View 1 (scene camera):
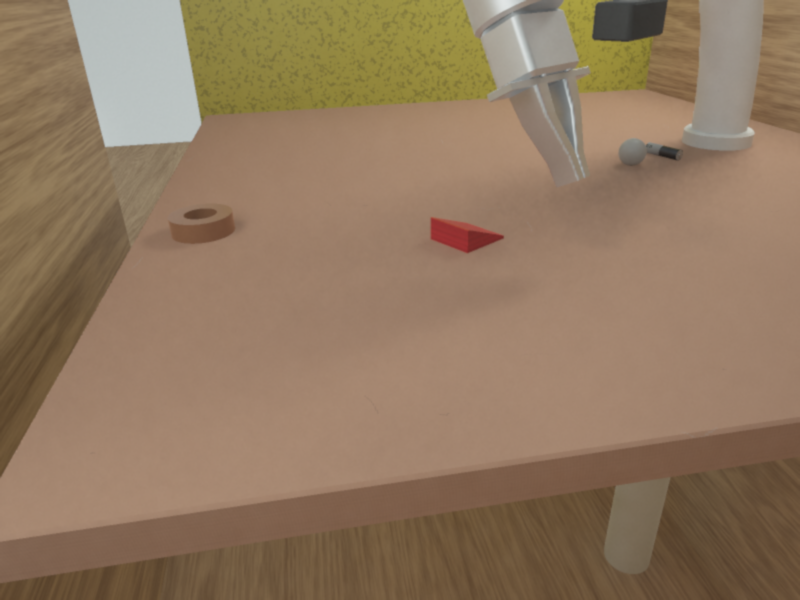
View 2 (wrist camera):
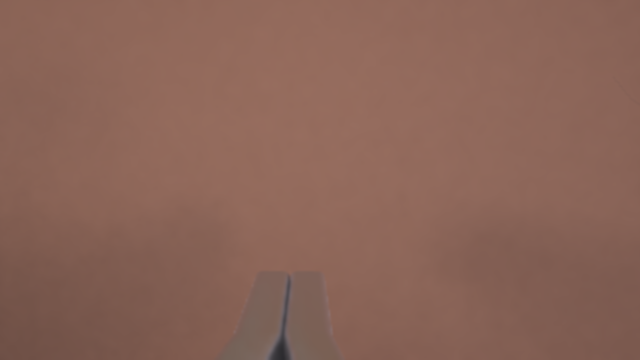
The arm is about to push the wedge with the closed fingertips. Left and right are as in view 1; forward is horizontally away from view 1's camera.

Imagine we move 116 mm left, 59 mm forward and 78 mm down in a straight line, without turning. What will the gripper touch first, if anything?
The wedge
